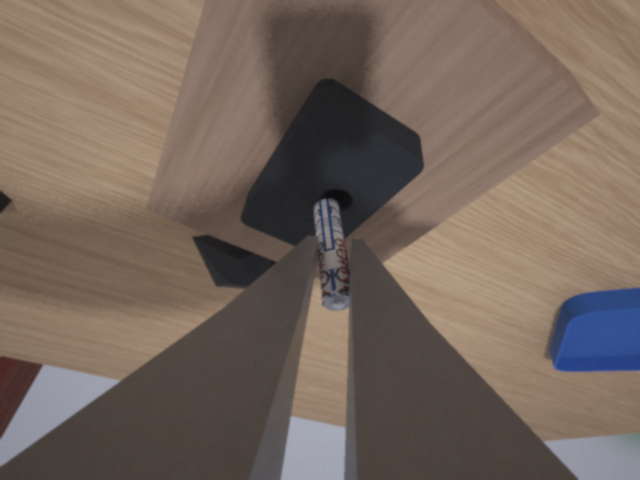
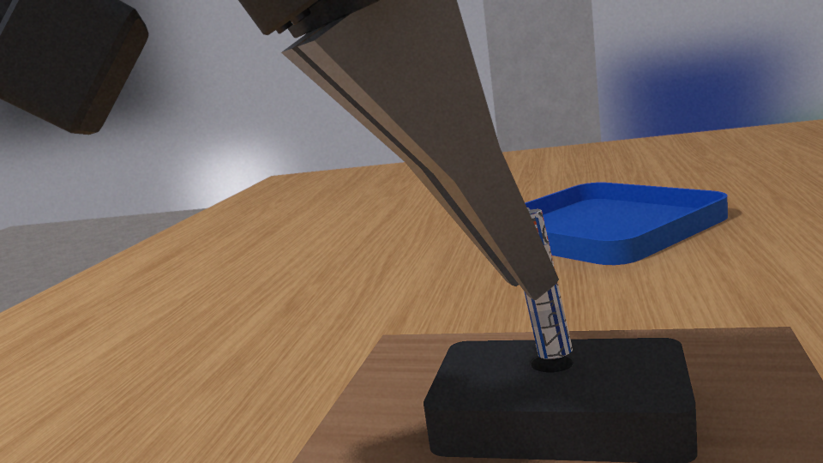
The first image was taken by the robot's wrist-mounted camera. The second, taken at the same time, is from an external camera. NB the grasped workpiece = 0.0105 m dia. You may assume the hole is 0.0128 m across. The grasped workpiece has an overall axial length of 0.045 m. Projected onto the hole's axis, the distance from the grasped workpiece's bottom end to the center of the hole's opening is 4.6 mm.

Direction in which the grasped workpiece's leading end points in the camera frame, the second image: [0.24, 0.97, 0.10]
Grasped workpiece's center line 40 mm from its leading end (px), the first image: (337, 292)
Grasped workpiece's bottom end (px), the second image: (555, 353)
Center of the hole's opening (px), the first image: (337, 200)
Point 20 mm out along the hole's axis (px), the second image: (546, 302)
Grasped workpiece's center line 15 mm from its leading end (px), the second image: (544, 306)
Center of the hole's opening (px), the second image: (551, 362)
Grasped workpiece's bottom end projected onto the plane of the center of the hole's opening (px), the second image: (556, 367)
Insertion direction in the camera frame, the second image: [0.14, 0.96, 0.25]
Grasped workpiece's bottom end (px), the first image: (326, 208)

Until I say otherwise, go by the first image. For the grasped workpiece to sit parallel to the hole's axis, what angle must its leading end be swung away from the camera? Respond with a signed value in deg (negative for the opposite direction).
-4

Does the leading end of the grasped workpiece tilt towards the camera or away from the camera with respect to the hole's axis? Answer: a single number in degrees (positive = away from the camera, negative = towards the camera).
4

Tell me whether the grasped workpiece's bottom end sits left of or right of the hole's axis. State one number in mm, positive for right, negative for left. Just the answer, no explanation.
-3.9

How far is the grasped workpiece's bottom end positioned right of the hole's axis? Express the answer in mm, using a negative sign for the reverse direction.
-3.9
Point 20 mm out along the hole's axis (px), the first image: (333, 239)
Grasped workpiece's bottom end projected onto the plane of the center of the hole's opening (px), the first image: (327, 199)

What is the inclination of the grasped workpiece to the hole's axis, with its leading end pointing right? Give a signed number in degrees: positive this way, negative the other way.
-9

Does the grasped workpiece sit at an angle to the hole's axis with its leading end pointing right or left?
Left
